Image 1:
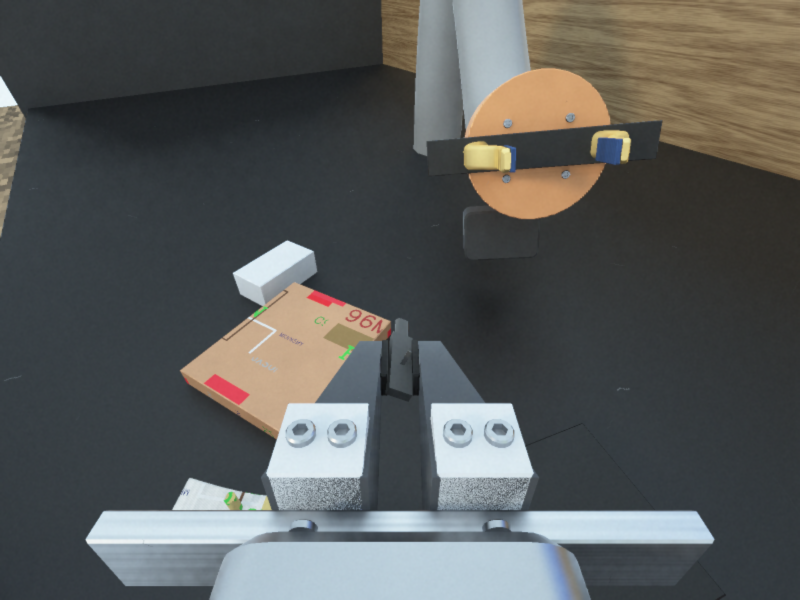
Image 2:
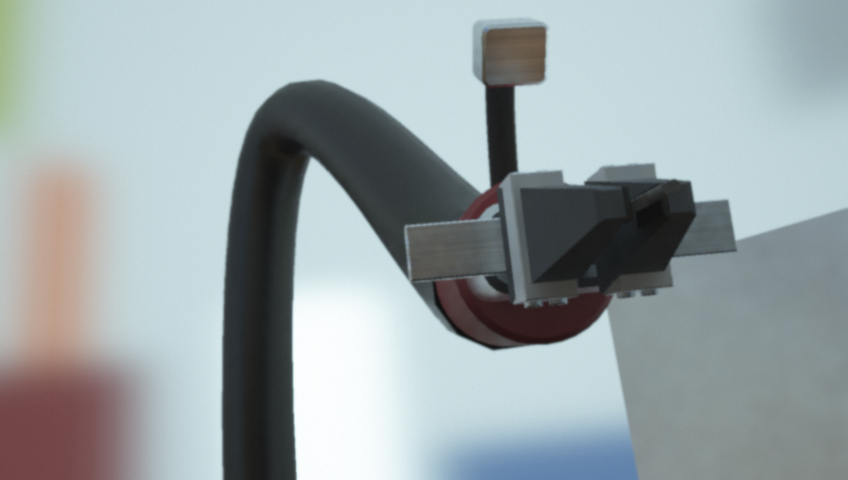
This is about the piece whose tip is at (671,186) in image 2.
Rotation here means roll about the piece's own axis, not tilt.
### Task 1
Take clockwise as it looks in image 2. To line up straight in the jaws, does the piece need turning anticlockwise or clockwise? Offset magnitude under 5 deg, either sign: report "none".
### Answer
clockwise

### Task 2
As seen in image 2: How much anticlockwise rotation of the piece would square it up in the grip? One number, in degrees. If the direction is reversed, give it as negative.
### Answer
-24

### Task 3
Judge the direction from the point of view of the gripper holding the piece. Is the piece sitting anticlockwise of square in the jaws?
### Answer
no
